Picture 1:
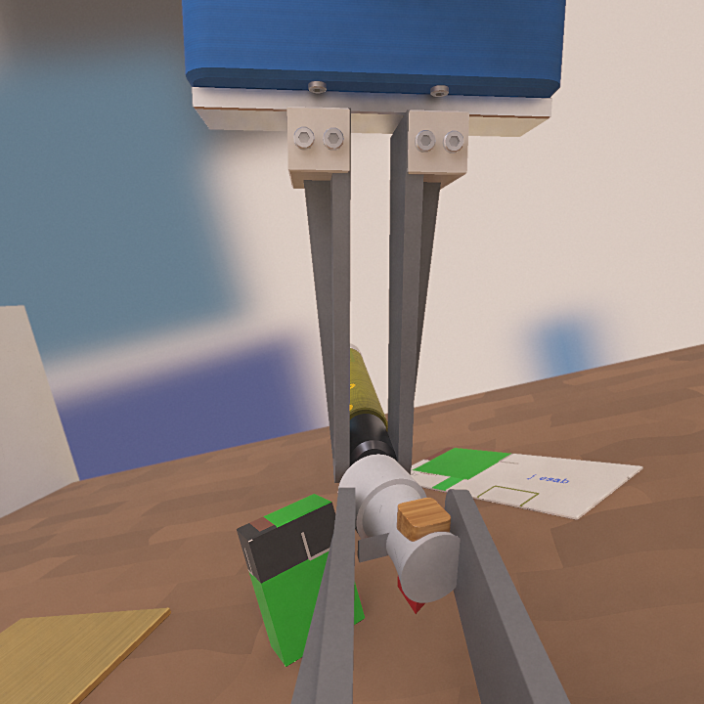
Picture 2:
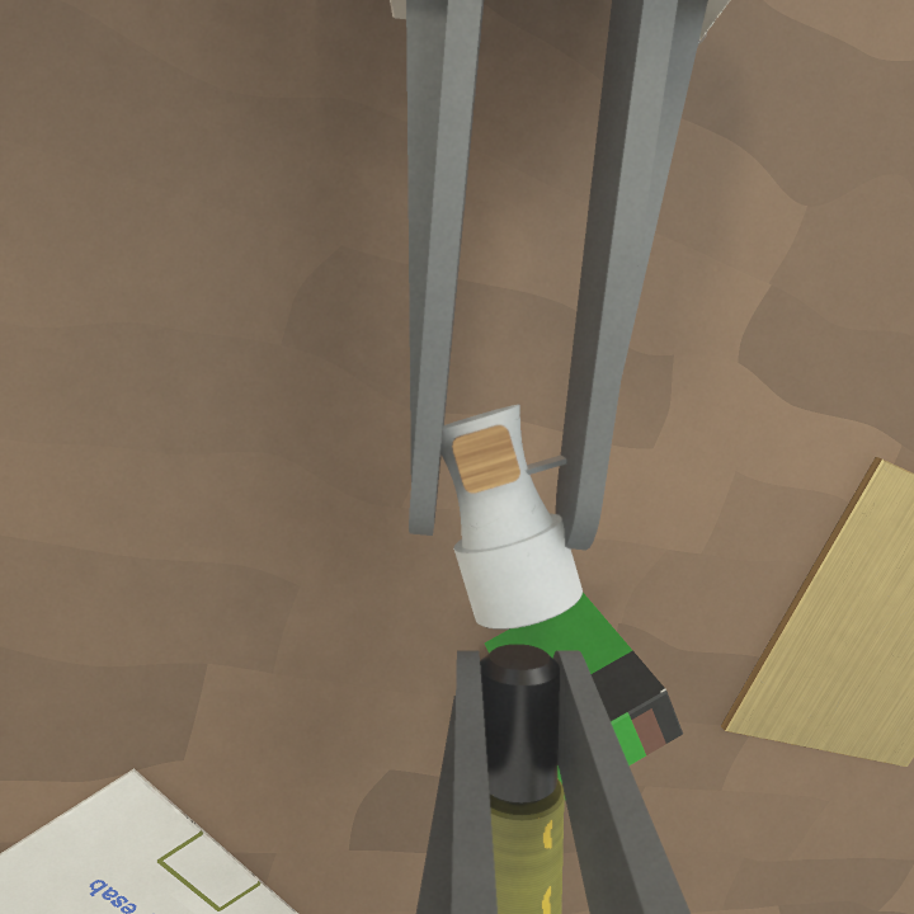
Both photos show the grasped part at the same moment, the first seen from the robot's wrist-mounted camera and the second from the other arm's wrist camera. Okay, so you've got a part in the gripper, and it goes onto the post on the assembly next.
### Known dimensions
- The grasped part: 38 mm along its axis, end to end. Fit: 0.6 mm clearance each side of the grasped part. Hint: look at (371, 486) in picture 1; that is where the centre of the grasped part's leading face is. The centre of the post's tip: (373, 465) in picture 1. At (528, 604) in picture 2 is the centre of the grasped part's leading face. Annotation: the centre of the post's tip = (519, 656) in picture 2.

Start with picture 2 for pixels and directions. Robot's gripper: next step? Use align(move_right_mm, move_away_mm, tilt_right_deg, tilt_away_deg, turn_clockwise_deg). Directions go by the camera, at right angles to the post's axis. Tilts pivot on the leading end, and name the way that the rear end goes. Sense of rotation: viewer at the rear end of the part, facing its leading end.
align(-1.7, -2.1, 17, 0, 0)
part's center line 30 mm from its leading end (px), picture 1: (419, 547)
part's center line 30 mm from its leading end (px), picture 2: (485, 458)
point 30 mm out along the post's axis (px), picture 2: (521, 505)
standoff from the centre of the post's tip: 10 mm
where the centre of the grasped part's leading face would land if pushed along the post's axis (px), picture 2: (527, 652)
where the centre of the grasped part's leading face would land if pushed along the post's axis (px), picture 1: (367, 471)
